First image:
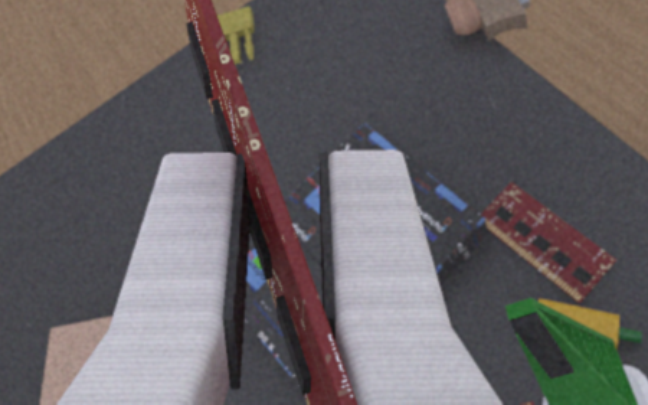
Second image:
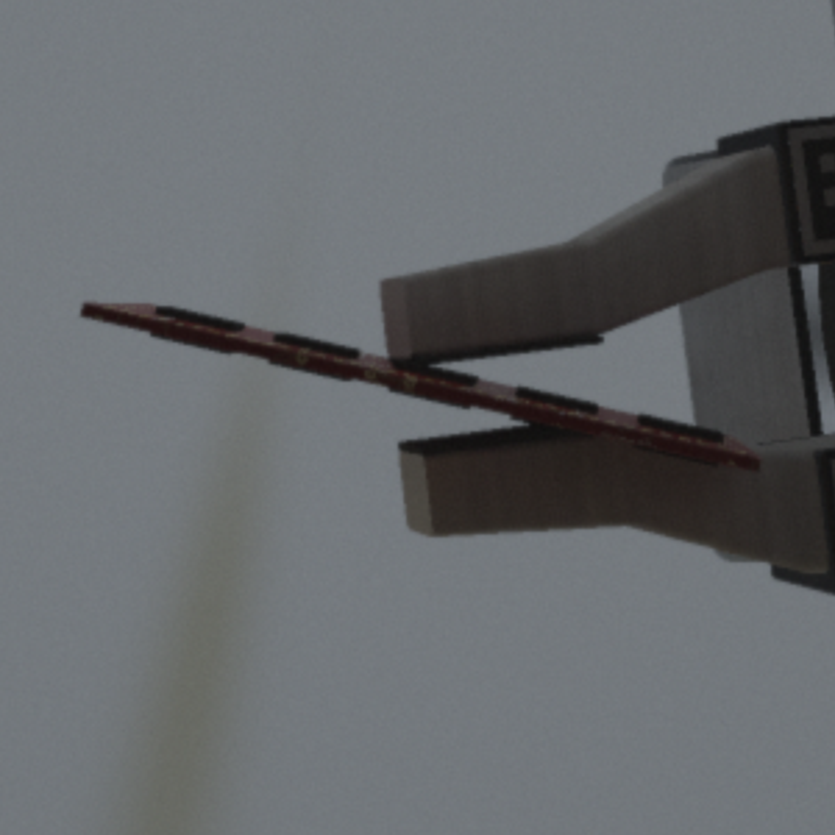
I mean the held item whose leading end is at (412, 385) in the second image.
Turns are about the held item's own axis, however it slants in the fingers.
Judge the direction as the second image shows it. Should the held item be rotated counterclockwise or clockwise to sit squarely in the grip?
counterclockwise
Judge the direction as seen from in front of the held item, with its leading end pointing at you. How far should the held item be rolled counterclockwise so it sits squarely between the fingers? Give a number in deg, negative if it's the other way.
+19
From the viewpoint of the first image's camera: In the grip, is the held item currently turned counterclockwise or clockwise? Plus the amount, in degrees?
19° counterclockwise
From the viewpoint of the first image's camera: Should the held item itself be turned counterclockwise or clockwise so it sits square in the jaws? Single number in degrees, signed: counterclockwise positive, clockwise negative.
-19
